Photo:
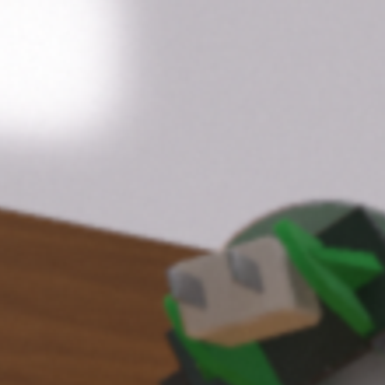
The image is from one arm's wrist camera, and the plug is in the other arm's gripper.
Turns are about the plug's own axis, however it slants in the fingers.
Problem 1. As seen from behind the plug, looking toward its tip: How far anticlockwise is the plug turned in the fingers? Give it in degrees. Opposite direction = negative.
17

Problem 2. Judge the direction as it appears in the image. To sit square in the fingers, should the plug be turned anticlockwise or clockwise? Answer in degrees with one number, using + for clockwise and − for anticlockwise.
-17

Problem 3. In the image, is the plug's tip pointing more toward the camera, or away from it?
toward
